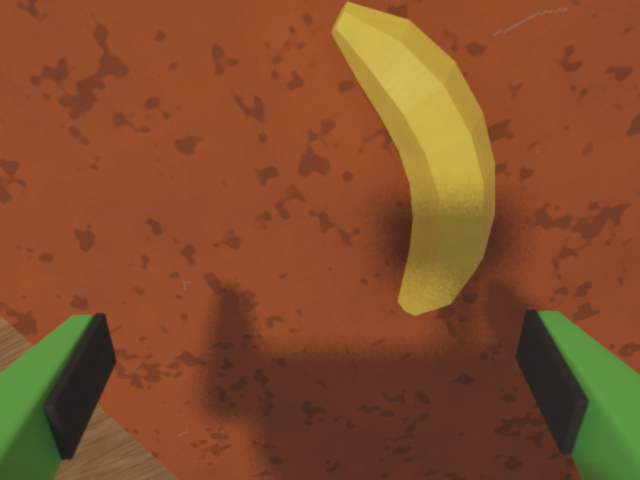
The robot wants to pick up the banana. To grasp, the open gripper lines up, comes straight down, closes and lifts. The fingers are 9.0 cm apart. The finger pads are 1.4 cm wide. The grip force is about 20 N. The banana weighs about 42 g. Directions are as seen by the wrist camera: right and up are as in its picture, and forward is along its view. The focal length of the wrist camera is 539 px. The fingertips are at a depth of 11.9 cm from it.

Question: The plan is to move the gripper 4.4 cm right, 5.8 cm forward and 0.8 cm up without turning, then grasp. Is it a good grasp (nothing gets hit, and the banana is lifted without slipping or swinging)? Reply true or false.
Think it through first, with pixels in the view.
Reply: Open fingertips: (314, 279) and (588, 277)
Their height above the table: 2.6 cm
Way in: clear.
Between the pads: nothing. They close 0.3 cm short of it.
Answer: false
